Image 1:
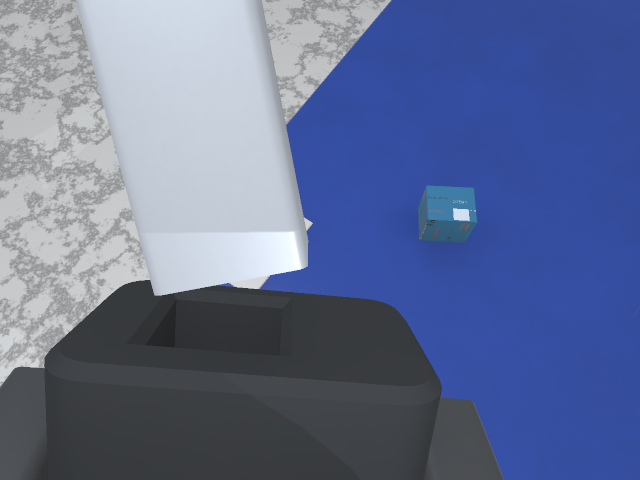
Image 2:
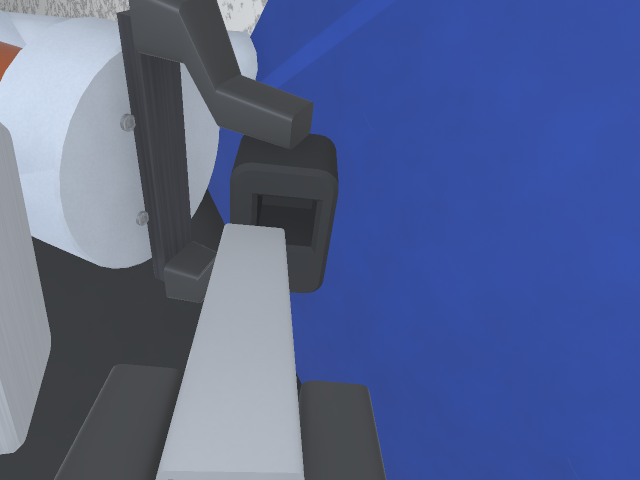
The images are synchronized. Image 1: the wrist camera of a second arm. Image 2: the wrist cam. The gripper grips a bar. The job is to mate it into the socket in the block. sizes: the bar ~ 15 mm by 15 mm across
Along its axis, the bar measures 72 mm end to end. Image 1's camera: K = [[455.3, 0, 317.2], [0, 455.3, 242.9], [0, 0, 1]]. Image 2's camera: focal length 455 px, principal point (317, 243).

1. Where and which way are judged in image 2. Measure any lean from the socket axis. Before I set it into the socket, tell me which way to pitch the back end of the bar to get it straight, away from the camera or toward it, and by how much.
Away from the camera by 17°

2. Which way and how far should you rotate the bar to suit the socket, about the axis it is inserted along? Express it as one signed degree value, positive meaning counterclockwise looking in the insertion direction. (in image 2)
+2°

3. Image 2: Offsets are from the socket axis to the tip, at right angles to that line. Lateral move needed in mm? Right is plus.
7.4 mm

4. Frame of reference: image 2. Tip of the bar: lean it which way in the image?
Right

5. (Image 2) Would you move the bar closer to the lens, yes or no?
Yes
